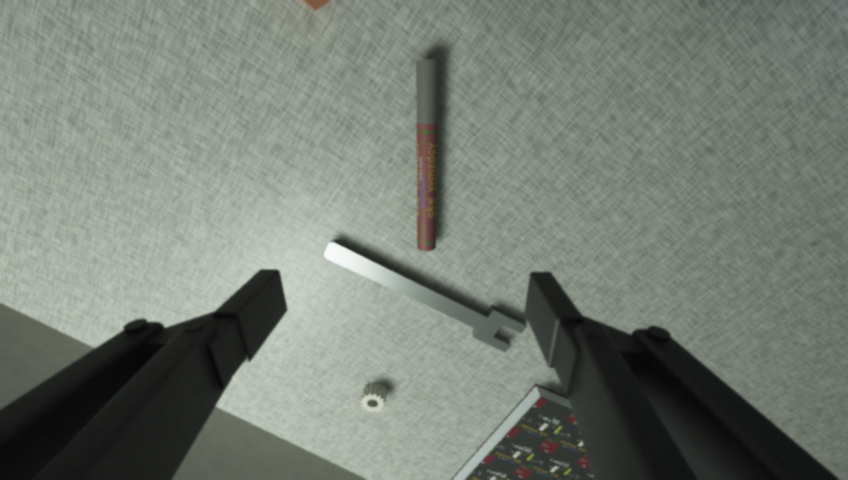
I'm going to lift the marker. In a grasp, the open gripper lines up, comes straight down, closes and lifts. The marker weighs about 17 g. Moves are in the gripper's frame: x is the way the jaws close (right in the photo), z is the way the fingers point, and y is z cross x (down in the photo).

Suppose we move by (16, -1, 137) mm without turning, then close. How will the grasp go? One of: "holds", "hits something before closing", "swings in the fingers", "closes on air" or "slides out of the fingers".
closes on air

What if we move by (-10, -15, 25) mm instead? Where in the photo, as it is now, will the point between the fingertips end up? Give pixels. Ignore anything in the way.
(383, 227)

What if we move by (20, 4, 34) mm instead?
(455, 260)

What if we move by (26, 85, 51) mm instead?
(458, 367)
